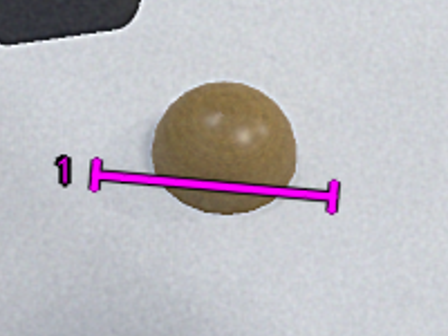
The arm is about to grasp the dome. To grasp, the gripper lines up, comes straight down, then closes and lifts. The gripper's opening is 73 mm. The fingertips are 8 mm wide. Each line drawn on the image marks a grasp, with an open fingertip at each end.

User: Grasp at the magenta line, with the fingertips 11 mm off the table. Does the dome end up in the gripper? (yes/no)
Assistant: no
